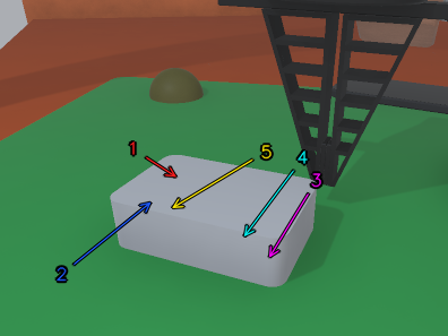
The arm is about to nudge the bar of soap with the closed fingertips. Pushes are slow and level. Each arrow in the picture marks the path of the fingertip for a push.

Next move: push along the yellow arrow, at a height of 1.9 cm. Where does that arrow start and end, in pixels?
From [252, 159] to [173, 207]

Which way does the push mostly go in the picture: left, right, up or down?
left

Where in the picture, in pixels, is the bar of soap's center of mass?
[218, 212]

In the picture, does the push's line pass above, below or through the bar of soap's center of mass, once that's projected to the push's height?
Above it

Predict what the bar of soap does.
It slides, and turns counterclockwise by about 25° (seen from above).
